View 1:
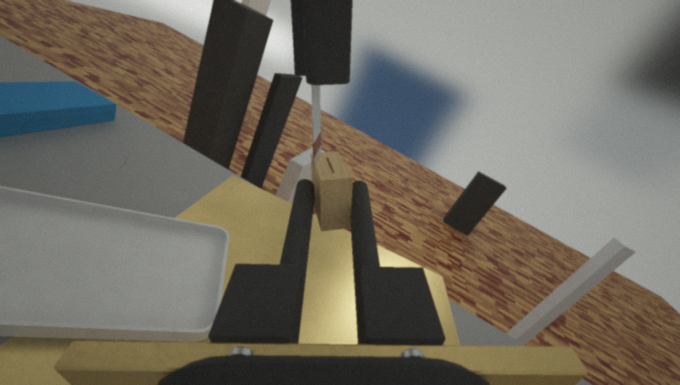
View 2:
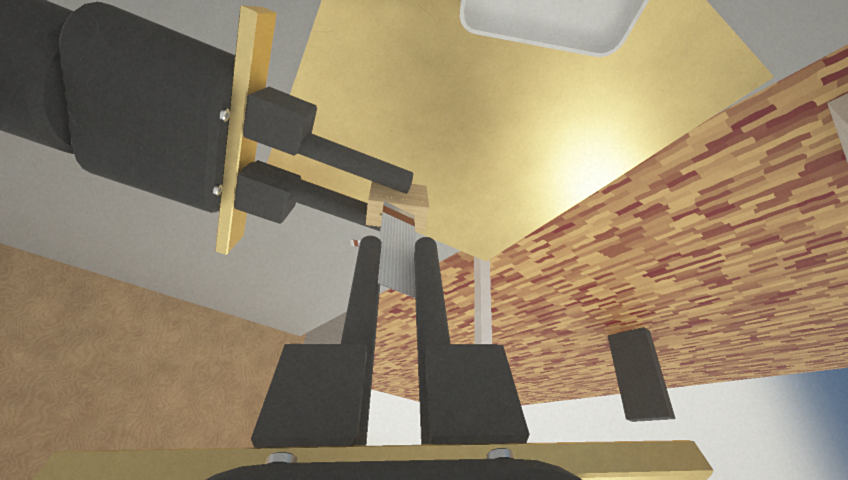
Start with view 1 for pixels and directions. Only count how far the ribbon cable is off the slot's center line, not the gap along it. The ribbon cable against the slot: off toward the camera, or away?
toward the camera

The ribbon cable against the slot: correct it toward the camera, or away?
away

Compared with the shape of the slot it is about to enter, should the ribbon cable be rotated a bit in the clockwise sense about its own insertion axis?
No

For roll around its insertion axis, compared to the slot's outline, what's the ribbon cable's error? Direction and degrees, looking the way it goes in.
Clockwise 20°

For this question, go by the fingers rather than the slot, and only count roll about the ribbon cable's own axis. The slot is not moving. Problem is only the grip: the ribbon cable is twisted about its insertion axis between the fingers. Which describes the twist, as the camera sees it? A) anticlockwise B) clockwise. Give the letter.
B

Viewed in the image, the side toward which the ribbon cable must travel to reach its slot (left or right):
Right
